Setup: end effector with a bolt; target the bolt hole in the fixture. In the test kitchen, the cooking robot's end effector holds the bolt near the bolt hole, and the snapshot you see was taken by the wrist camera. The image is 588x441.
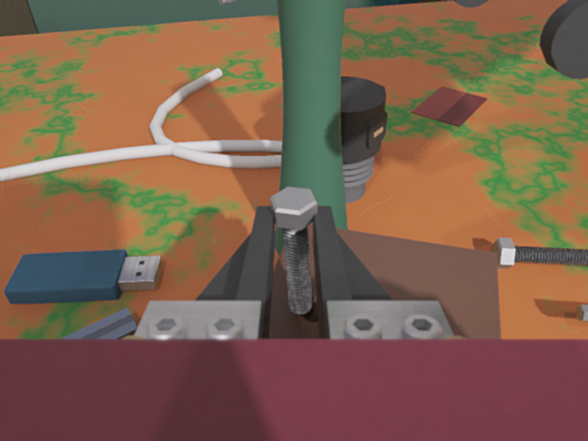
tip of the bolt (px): (300, 306)
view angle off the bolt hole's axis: 40 degrees
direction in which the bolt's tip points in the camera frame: [0.05, 0.78, 0.62]
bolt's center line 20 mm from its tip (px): (296, 249)
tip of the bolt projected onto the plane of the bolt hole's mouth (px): (300, 308)
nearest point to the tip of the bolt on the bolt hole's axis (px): (314, 306)
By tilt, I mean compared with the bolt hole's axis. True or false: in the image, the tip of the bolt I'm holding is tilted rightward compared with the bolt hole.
True
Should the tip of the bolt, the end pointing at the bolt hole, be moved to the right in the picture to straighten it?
No
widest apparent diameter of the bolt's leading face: 22 px
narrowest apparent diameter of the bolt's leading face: 17 px
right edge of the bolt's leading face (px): (311, 305)
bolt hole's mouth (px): (314, 308)
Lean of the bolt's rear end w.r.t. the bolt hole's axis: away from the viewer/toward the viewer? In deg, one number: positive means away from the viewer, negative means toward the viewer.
1
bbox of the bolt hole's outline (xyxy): [302, 299, 327, 318]
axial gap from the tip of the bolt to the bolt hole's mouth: 0.9 mm
